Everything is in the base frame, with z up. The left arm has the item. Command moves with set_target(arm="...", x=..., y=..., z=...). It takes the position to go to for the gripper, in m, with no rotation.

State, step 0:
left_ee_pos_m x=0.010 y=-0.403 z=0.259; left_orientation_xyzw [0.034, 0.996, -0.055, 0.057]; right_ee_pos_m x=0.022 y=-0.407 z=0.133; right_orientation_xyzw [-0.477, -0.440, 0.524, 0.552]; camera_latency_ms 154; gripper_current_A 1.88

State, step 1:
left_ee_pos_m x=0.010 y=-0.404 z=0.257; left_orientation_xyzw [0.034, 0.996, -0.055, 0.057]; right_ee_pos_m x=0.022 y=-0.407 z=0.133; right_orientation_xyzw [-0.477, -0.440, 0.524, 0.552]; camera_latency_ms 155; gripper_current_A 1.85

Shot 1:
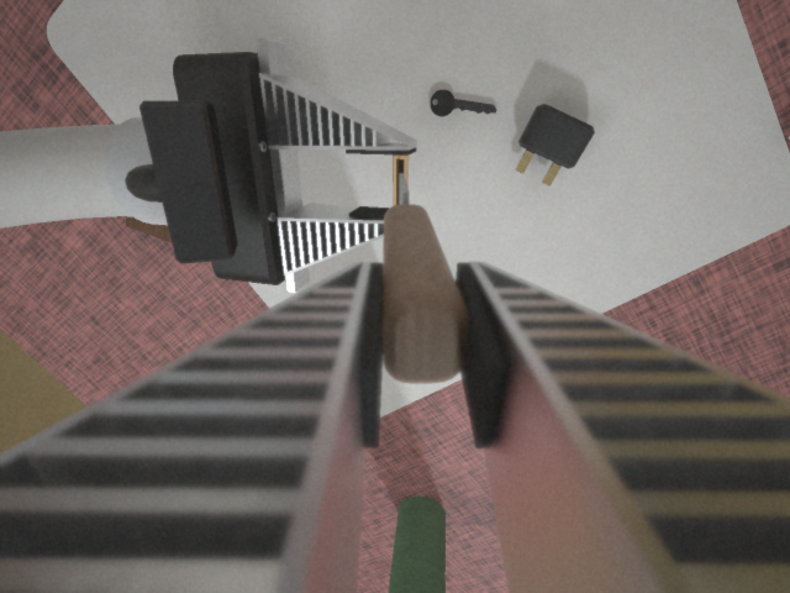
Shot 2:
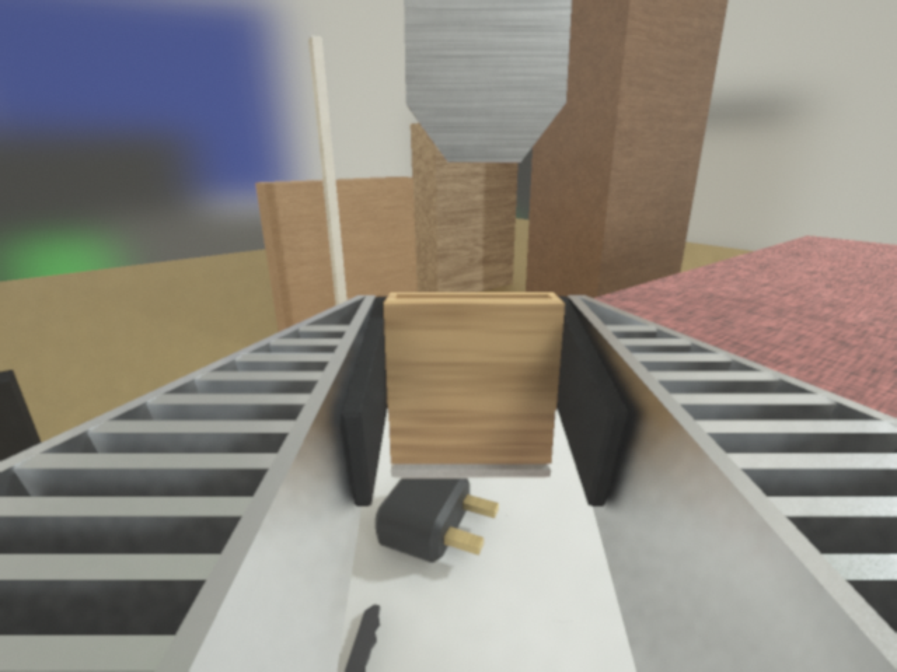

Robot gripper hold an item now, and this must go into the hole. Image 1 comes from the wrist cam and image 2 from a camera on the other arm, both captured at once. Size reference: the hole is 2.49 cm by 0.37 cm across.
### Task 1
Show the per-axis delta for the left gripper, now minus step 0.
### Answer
x=0.000 y=-0.001 z=-0.002
